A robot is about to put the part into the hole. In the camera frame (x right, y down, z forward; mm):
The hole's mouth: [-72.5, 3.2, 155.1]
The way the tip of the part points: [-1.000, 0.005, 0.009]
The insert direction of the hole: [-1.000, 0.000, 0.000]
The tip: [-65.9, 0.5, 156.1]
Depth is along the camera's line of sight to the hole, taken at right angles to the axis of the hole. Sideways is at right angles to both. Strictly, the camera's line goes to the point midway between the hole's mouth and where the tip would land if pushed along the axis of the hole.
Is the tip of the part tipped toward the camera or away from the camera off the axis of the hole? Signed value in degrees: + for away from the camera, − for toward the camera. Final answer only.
1
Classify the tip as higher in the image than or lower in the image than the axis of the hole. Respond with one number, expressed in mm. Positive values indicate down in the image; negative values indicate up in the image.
-2.7
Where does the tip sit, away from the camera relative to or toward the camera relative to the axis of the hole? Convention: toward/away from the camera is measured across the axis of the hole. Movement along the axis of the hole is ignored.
Away
